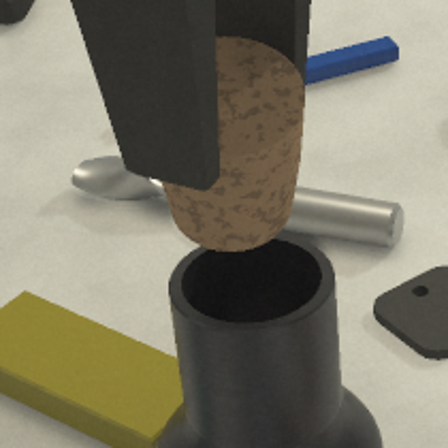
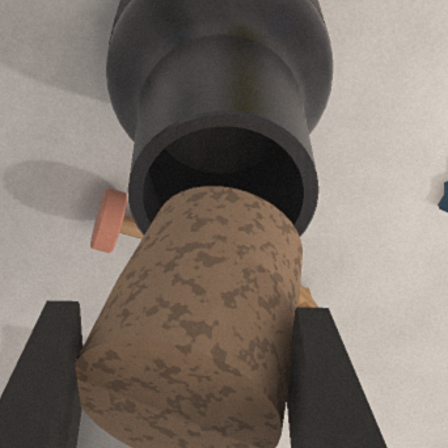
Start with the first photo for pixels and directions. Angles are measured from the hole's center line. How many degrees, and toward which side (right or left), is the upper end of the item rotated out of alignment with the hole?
2° to the right
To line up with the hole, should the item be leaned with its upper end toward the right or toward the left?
Its upper end should be leaned toward the left.
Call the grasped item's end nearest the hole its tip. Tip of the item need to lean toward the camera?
Yes
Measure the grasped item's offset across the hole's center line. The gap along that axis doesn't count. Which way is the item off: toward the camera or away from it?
Away from the camera, 1.6 mm.
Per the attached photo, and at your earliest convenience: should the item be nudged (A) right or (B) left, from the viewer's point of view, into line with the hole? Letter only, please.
A
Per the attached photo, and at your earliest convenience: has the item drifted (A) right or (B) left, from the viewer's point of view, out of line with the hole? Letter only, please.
B
